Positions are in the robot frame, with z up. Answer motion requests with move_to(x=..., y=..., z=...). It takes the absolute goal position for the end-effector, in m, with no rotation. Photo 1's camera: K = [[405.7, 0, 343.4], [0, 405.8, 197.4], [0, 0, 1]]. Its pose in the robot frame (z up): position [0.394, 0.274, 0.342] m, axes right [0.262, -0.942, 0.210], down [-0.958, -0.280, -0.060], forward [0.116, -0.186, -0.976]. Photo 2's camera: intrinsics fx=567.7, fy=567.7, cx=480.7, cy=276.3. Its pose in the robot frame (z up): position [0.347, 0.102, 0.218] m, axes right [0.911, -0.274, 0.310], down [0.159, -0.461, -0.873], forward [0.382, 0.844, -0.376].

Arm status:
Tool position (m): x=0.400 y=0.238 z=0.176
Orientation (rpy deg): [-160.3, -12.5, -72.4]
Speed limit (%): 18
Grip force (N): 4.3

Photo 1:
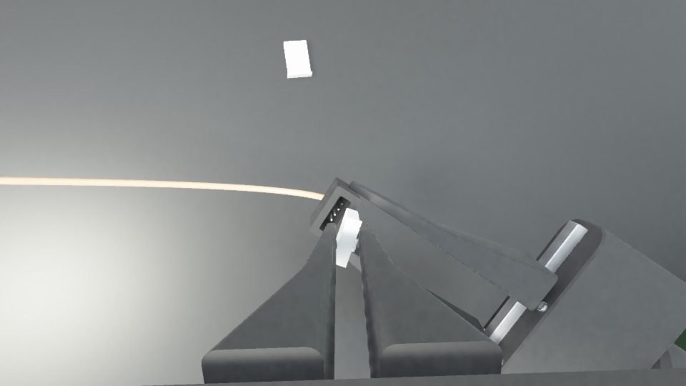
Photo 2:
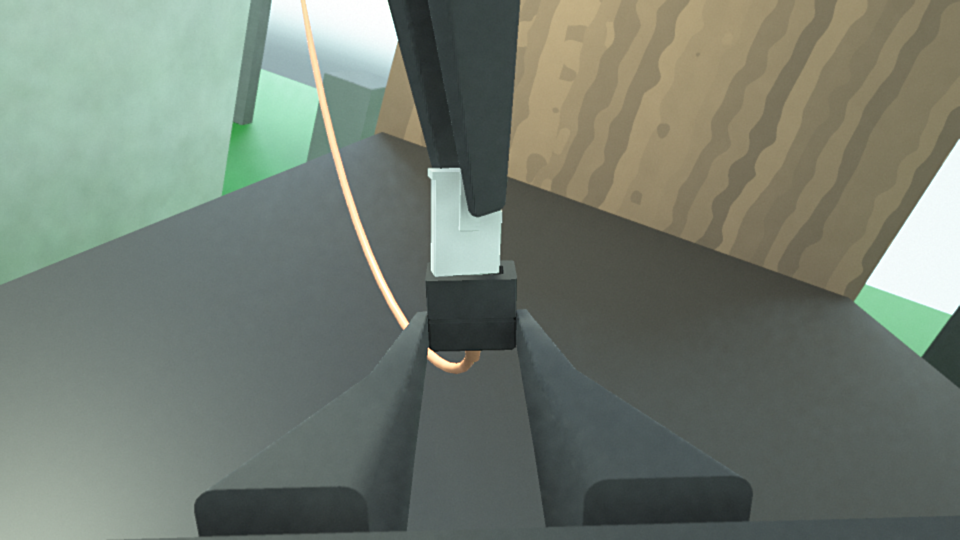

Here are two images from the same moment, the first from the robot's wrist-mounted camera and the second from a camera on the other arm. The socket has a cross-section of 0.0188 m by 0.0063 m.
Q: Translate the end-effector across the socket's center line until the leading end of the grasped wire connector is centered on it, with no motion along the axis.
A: move_to(x=0.403, y=0.244, z=0.177)
